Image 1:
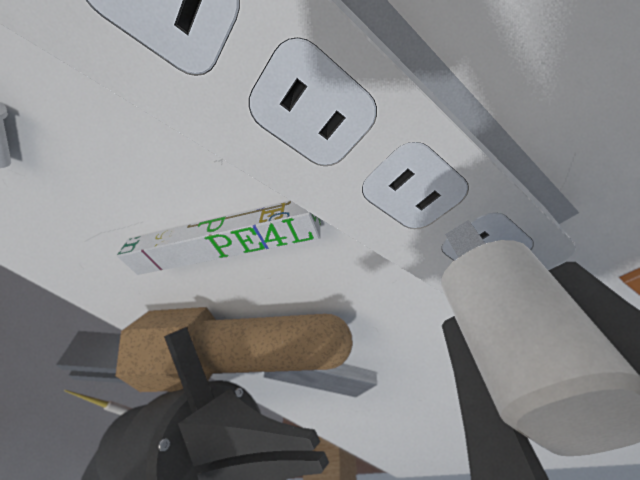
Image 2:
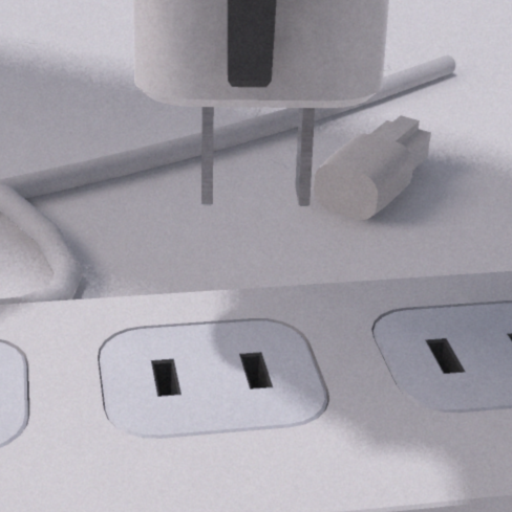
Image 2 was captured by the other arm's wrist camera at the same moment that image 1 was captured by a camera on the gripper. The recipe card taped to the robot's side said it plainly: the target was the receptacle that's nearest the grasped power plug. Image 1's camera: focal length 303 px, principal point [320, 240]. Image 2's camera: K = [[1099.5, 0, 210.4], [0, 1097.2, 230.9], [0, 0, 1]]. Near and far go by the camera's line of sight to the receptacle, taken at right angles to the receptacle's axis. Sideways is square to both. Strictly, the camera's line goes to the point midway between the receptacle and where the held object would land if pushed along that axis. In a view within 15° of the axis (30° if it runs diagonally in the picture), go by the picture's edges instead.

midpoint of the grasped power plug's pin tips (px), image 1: [468, 242]
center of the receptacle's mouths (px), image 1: [415, 190]
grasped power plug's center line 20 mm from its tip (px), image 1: [508, 303]
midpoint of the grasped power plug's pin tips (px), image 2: [254, 197]
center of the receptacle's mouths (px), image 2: [211, 373]
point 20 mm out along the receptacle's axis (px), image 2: [215, 252]
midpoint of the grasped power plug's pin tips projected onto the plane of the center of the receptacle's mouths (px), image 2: [246, 344]
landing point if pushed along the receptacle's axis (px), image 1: [443, 188]

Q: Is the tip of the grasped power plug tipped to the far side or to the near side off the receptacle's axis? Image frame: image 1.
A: far side

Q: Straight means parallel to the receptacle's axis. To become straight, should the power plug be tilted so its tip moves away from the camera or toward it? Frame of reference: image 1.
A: It should be tilted so its tip moves toward the camera.

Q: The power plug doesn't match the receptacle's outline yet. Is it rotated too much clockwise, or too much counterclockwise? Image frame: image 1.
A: It's rotated too much clockwise.

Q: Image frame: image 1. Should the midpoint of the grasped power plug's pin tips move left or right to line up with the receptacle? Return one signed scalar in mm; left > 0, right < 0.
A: 8.0
